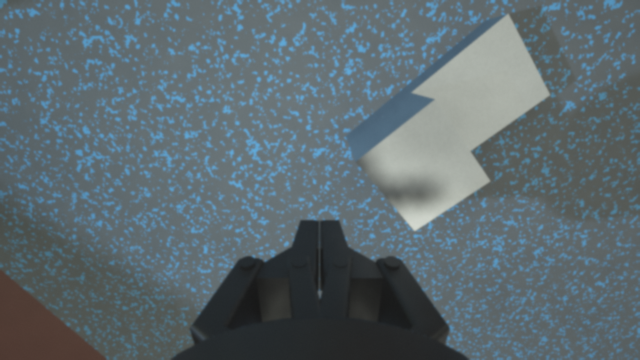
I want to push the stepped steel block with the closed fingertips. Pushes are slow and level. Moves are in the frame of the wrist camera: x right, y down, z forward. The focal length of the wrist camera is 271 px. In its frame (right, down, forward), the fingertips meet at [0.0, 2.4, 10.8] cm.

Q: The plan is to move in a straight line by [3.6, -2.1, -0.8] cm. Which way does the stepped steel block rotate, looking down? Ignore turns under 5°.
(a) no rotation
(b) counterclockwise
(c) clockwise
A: b
